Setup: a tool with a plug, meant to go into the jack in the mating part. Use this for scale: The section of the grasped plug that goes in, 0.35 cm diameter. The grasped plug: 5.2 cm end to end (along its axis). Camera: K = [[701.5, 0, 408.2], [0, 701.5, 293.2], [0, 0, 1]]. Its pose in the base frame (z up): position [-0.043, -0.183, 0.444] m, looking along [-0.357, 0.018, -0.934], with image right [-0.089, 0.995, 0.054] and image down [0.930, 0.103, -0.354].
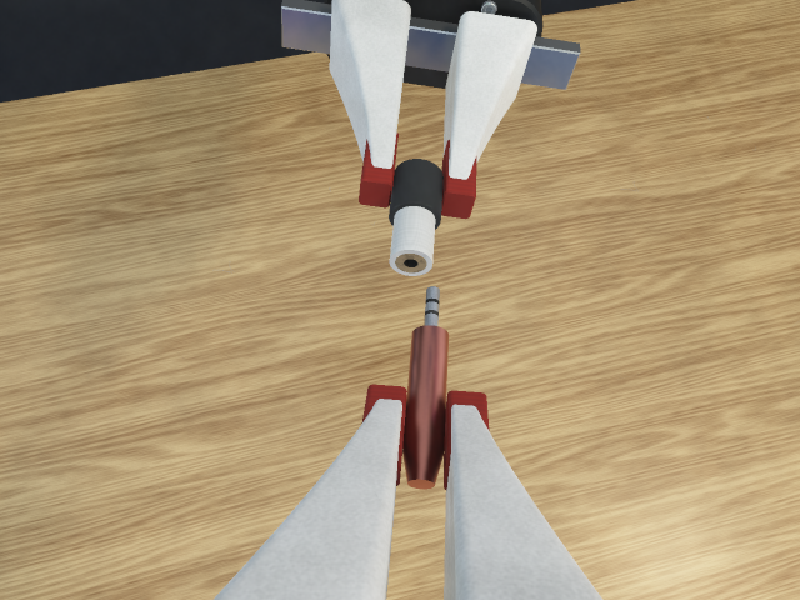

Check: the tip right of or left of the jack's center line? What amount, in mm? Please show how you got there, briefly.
Tip at (433, 288), jack at (411, 263)
Gap along the axis ≈ 7.6 mm
Pushed straight in, it lands at (434, 265)
Its miss has a component of 23.8 px right
Scale that way ≈ 3.79 px/mm
Offset = 23.8 / 3.79 = 6.3 mm
Answer: right, 6.3 mm

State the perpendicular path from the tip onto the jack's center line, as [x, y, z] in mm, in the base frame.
[0.1, -6.3, -0.2]

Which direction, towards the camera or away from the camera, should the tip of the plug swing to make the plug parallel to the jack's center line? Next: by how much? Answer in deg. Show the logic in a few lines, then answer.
If it were straight, the plug would be seen about 55° from end-on
It's seen about 55° from end-on
Its tail end leans 55 - 55 = 0°
Answer: 0°

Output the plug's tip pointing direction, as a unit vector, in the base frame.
[-0.97, 0.00, -0.23]

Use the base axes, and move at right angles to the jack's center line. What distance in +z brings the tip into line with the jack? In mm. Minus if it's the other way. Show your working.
Move right ≈ -6.3 mm, along [-0.01, 1.00, 0.04]
Move away from the camera ≈ 0.0 mm, along [0.23, 0.05, -0.97]
z: -6.3 × 0.04 + 0.0 × -0.97 = -0.3 mm
Answer: -0.3

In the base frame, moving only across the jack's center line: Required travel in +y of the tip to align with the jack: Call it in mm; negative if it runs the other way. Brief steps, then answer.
Move right ≈ -6.3 mm, along [-0.01, 1.00, 0.04]
Move away from the camera ≈ 0.0 mm, along [0.23, 0.05, -0.97]
y: -6.3 × 1.0 + 0.0 × 0.05 = -6.3 mm
Answer: -6.3

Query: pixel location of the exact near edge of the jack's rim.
(411, 259)

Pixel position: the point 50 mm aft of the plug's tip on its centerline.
(421, 476)

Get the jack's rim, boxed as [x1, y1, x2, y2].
[403, 259, 418, 267]

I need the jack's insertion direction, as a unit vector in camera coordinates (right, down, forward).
[0.07, -0.82, 0.57]
